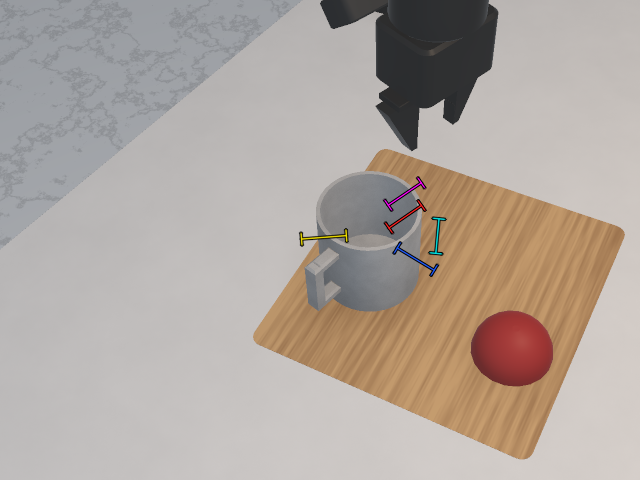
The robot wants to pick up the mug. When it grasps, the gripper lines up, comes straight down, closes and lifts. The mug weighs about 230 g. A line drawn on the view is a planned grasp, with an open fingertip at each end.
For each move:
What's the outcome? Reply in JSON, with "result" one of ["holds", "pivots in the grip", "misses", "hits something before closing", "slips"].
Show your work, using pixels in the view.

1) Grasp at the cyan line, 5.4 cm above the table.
Open fingertips: (435, 253) and (438, 218)
Way in: clear.
Between the pads: nothing. They close 0.8 cm to the side of it.
Answer: {"result": "misses"}
